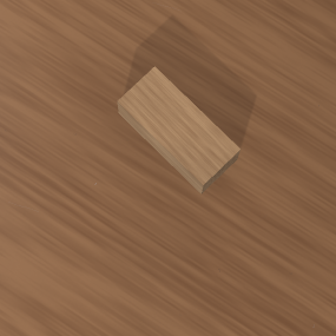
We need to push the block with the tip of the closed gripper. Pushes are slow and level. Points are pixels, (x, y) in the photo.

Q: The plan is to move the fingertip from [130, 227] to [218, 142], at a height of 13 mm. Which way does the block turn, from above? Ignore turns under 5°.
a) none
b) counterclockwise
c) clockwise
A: b
